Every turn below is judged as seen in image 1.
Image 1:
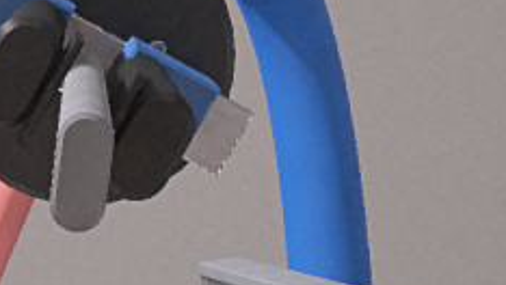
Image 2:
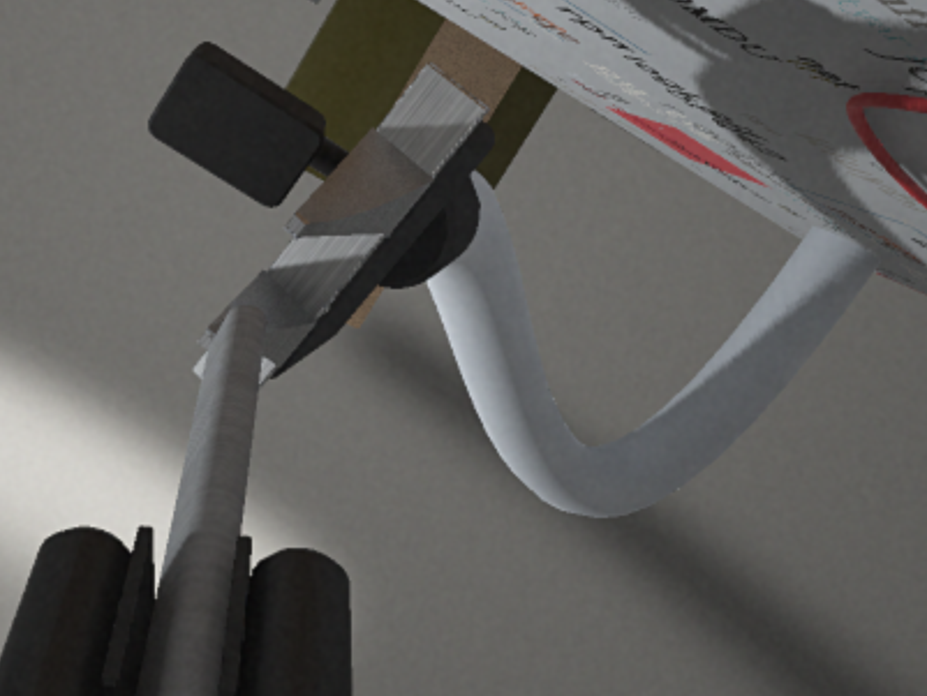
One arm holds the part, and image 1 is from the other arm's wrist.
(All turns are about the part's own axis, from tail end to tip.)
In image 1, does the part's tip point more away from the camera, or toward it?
Toward
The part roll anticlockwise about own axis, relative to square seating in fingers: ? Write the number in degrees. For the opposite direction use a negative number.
22
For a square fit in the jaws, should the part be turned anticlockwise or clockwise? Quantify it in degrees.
Clockwise, 22 deg
